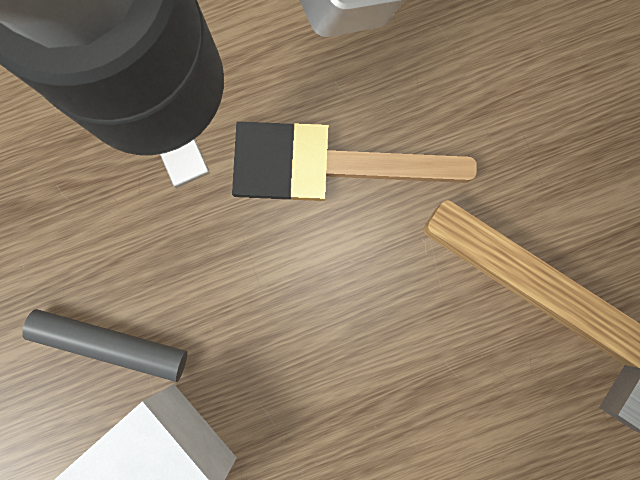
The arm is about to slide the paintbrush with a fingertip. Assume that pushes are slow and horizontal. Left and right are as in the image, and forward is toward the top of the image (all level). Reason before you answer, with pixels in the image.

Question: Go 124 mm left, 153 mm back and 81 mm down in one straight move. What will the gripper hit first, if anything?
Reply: Path of the gripper's tip: [189, 132] to [43, 360]
Height above the table: 86 mm to 4 mm
After 169 mm, a finger hits the rod at [71, 328].
Answer: The rod
